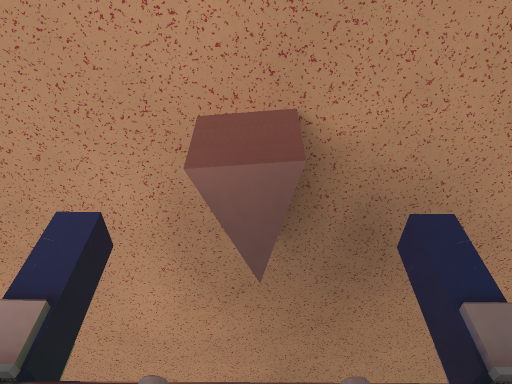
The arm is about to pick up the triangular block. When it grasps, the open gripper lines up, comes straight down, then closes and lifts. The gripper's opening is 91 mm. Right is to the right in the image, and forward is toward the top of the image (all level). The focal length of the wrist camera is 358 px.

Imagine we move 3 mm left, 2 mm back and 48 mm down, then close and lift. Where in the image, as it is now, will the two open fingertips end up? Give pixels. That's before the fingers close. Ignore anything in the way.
[139, 146] and [356, 148]

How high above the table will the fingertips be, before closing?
21 mm

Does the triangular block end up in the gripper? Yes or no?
Yes
